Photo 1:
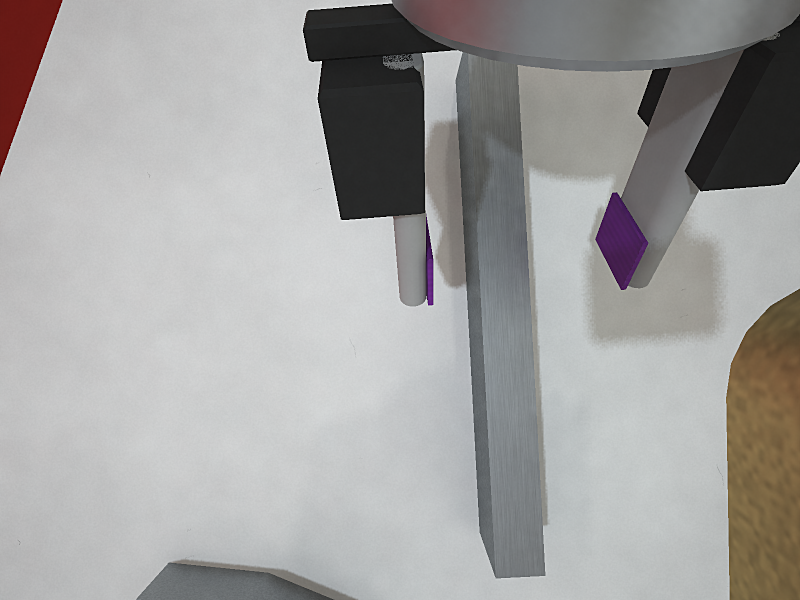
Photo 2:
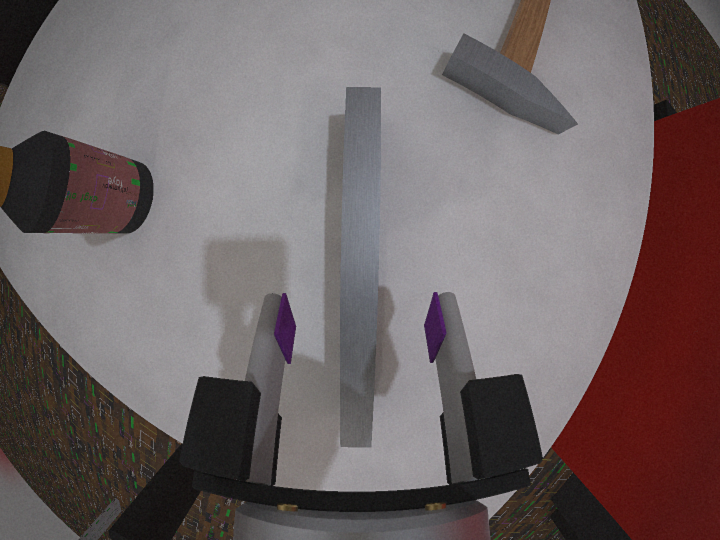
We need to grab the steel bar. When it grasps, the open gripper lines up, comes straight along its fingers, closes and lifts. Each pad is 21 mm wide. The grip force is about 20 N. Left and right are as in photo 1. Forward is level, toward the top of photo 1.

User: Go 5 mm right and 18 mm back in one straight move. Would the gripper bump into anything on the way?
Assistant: No.
